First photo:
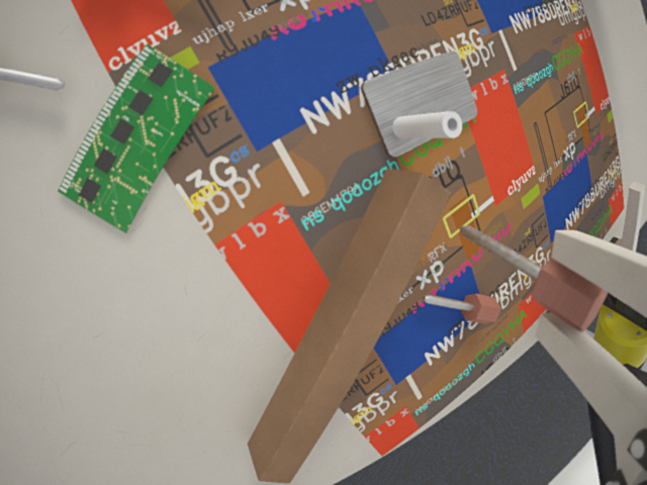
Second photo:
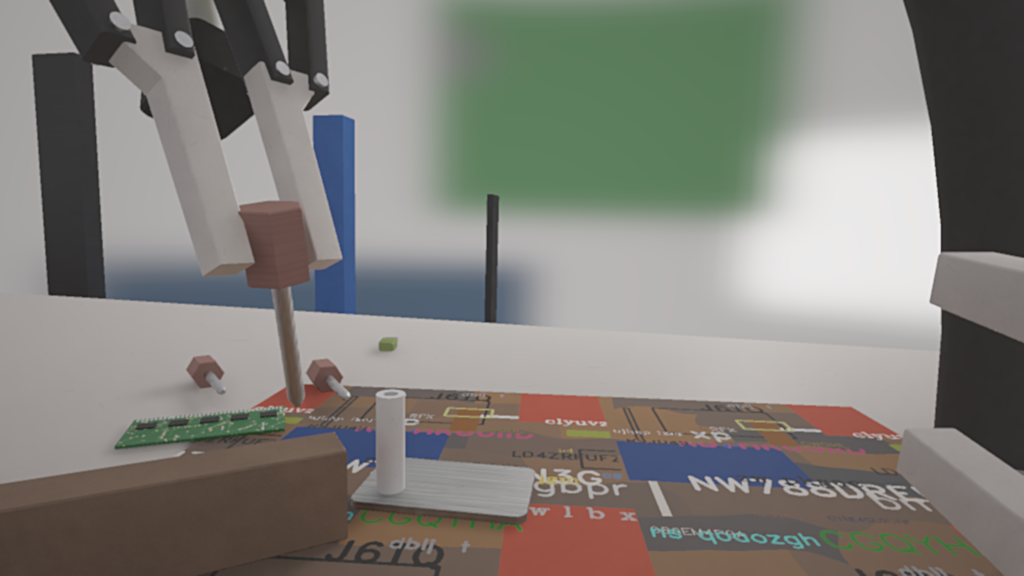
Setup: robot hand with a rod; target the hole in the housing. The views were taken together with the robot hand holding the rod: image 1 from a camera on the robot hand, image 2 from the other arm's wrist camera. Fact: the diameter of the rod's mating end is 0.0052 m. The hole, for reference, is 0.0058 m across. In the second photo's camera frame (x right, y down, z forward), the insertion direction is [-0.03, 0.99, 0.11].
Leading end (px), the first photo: (461, 228)
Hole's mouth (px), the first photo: (452, 124)
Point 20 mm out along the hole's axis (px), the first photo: (487, 123)
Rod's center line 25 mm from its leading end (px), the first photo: (508, 255)
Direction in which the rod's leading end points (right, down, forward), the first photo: [-0.45, -0.42, 0.79]
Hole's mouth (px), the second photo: (390, 393)
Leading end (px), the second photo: (297, 405)
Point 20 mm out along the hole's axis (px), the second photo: (390, 343)
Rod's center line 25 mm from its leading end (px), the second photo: (287, 334)
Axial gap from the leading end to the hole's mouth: 7 mm
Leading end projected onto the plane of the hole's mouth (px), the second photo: (297, 426)
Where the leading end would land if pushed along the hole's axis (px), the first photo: (450, 225)
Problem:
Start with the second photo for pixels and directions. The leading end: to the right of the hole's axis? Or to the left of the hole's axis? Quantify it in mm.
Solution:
Left, 31 mm
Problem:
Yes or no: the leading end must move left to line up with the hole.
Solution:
No
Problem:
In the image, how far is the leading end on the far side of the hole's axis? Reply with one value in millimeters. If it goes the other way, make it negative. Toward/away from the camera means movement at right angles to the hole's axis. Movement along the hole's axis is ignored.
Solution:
-29
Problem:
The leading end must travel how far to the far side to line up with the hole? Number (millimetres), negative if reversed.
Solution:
29
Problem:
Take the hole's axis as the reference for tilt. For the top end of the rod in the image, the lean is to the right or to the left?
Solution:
left
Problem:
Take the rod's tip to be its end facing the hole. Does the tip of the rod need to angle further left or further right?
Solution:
Further left
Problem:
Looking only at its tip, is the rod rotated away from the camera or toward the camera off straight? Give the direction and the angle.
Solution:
Away from the camera, 13°
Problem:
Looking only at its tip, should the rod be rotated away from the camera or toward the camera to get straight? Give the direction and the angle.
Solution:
Toward the camera, 13°
